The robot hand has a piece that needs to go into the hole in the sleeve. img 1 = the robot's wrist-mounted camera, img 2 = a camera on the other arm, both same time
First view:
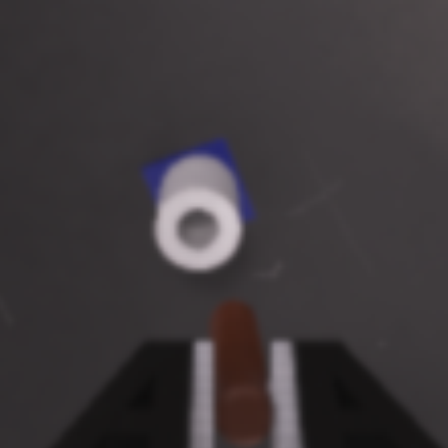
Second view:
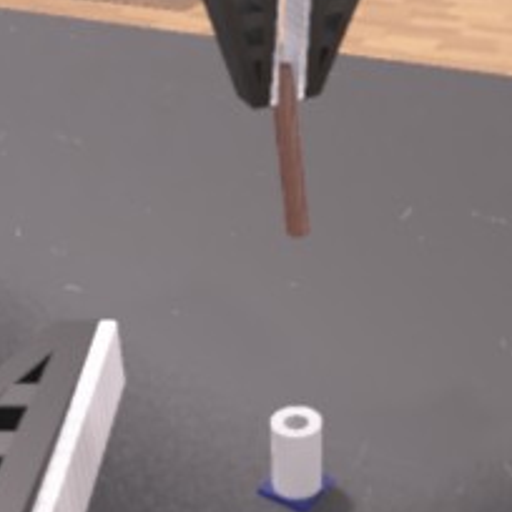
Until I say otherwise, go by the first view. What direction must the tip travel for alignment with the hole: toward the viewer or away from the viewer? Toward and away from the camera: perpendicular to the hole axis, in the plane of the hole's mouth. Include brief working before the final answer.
The first view: tip at [233, 321], hole at [198, 229]
The second view: tip at [298, 234], hole at [296, 421]
Let g be the gap along the axis, d the offset away from the first view's camera, and s the offset to the right in the first view
s ≈ 5.0 mm
In the first view it looks 11.3 mm out along the axis: 0.31 g + 0.95 d - 0.04 s = 11.3
In the second view it looks 47.1 mm out along the axis: 0.82 g - 0.49 d + 0.3 s = 47.1
Solving: g = 52.6 mm, d = -5.1 mm
=> Away
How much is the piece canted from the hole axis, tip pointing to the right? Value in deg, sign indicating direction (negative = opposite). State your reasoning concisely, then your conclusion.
Tip at [233, 321]
30 mm back along its center line: [240, 383]
If it were straight, that would be at [238, 432]
The difference has a component of 2.1 px to the right
At about 9.79 px/mm, that's 2.1 / 9.79 = 0.2 mm
Its rear end leans asin(0.2 / 30) = 0° that way
=> 0
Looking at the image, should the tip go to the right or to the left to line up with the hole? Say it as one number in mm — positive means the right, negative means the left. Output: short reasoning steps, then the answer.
Tip at [233, 321], hole at [198, 229]
Gap along the axis ≈ 52.8 mm
Pushed straight in, it lands at [228, 200]
Its miss has a component of 30.2 px to the right
Scale that way ≈ 6.03 px/mm
Offset = 30.2 / 6.03 = 5.0 mm
=> -5.0
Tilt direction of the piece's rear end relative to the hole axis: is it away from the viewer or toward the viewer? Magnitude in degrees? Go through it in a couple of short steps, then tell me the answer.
Tip at [233, 321]
30 mm back along its center line: [240, 383]
If it were straight, that would be at [238, 432]
The difference has a component of 46.9 px toward the viewer
At about 8.78 px/mm, that's 46.9 / 8.78 = 5.3 mm
Its rear end leans asin(5.3 / 30) = 10° that way, so its tip points away from the viewer
=> Toward, 10°
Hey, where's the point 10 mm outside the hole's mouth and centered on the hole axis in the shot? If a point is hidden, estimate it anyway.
[197, 249]
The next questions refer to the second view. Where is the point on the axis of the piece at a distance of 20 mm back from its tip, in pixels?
[289, 156]
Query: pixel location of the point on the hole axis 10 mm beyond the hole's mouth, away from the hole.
[295, 391]
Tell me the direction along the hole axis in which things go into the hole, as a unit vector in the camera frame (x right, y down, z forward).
[-0.01, 0.85, 0.52]
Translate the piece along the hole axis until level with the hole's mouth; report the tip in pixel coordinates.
[301, 407]
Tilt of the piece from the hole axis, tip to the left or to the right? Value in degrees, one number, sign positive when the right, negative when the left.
5
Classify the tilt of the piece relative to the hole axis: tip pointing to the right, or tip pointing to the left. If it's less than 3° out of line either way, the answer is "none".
Right
